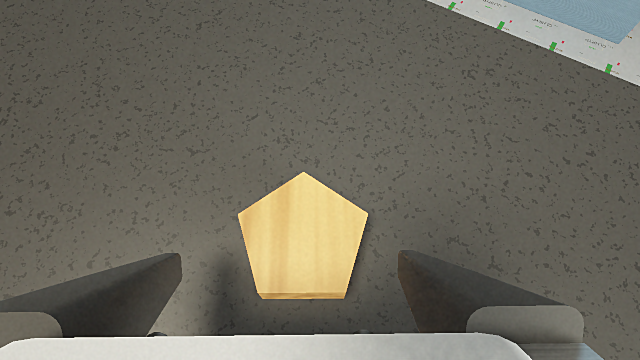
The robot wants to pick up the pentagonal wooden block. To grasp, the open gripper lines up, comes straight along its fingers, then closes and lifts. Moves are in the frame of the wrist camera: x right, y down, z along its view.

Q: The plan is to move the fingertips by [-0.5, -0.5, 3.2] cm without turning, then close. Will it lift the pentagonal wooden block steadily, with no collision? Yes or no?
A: Yes

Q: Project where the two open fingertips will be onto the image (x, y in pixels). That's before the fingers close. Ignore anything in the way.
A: [196, 238] and [369, 236]
